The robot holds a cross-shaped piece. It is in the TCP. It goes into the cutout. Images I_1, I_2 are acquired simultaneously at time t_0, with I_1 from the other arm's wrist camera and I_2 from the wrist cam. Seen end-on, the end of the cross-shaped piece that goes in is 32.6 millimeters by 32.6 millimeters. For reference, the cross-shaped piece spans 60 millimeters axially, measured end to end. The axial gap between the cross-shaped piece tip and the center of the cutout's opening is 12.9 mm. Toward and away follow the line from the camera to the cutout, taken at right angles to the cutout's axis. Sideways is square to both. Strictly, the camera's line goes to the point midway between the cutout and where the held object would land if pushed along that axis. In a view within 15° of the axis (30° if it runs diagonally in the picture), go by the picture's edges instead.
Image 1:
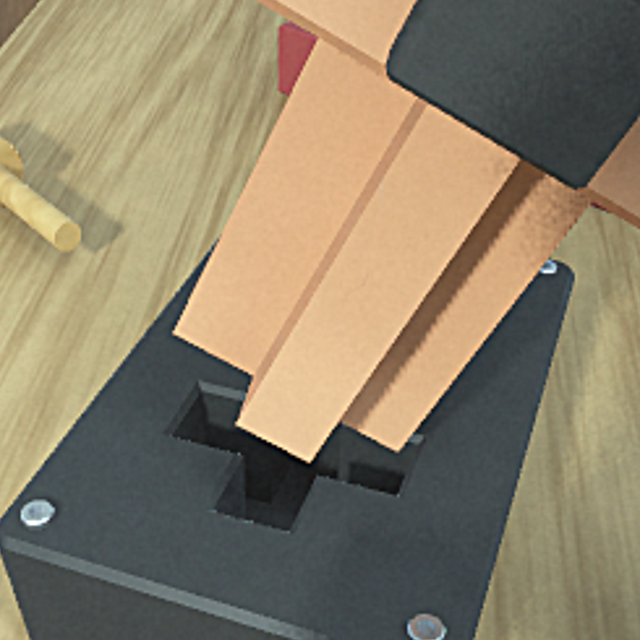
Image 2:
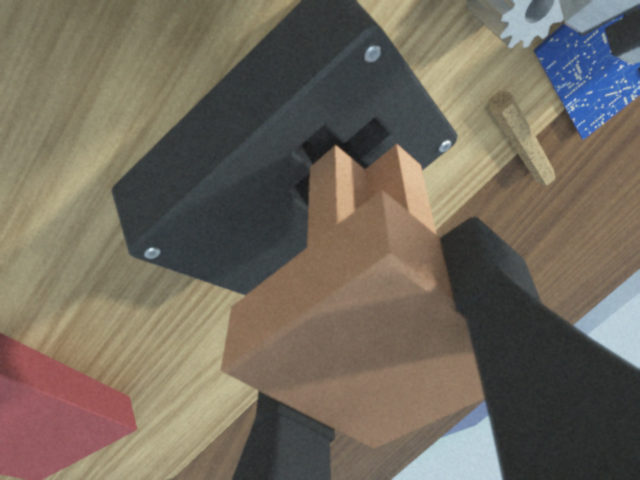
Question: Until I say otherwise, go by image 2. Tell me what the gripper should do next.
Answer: Swing the cross-shaped piece's tail end 17° to the right and 21° further from the camera, pivoting on its tip. Roll it 9° clockwise, as seen from its tail end. Shift the cross-shaped piece 0.20 cm to the left and 0.09 cm further from the camera. Then slide it straight in.
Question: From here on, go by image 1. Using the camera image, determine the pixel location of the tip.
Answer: (293, 374)
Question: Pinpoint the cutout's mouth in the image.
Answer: (293, 435)
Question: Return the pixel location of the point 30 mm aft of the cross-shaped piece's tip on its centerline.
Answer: (419, 172)
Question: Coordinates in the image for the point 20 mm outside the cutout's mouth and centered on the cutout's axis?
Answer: (296, 319)
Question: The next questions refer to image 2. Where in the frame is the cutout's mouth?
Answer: (339, 165)
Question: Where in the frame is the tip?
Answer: (364, 190)
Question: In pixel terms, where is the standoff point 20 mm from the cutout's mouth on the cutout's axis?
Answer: (370, 213)
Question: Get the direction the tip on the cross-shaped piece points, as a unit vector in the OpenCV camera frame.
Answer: [0.02, -0.67, 0.74]
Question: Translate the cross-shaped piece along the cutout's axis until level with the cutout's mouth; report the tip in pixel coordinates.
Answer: (344, 160)
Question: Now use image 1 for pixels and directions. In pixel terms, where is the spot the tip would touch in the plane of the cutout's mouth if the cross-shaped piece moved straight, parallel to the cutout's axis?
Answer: (291, 445)
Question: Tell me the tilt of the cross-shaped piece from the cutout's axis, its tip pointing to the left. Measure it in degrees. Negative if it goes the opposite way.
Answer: 26
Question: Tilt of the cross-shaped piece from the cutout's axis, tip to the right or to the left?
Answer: left
